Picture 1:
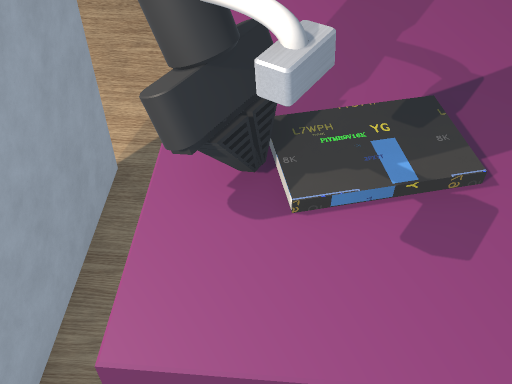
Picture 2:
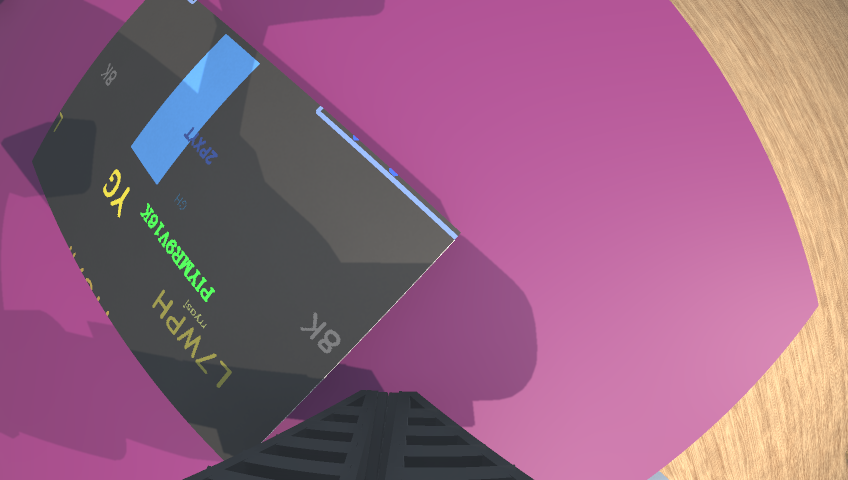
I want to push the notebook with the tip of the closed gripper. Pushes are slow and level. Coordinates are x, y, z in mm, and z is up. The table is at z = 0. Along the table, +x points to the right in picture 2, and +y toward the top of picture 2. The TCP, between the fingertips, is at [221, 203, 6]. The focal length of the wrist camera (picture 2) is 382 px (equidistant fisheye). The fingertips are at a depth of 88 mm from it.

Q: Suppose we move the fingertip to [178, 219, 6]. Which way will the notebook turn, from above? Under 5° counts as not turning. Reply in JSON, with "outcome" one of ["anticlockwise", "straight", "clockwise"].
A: {"outcome": "clockwise"}

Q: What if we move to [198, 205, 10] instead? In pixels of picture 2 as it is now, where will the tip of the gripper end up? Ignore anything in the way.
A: [295, 403]

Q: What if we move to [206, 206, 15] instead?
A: [321, 407]

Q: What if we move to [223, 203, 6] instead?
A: [399, 411]

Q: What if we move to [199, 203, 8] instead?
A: [302, 408]
